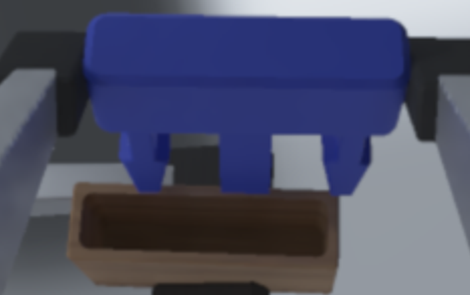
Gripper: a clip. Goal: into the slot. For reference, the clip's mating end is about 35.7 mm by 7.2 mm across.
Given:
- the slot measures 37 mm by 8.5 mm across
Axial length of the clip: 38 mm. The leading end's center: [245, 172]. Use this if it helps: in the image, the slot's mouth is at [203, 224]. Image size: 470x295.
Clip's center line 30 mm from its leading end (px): [246, 78]
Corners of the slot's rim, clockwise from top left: [82, 192], [328, 199], [328, 257], [77, 248]
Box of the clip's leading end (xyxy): [136, 148, 353, 196]
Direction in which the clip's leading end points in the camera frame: [0.01, 0.53, 0.85]
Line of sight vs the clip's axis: 23°
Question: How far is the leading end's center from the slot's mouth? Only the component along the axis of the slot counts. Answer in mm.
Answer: Unclear from nearly end-on: probably 0 to 8 mm. A look from the side would settle it.
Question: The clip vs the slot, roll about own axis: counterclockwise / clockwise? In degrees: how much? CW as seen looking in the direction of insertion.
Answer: Counterclockwise, 2°
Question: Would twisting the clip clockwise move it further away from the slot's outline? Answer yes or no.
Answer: No
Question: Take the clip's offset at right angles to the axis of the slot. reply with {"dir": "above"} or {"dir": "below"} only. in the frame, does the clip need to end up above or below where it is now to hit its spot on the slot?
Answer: {"dir": "below"}
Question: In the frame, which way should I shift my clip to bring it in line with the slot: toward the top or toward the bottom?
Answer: bottom
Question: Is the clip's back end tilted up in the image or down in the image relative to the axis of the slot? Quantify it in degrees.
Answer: Up, 9°
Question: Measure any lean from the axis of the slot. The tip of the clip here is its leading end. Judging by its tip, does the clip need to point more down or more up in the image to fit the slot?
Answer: up
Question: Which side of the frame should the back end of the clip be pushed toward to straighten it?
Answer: Left
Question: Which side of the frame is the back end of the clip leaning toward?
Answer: Right
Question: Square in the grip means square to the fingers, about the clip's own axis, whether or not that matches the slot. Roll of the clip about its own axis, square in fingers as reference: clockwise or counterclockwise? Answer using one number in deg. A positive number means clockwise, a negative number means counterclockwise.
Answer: 0
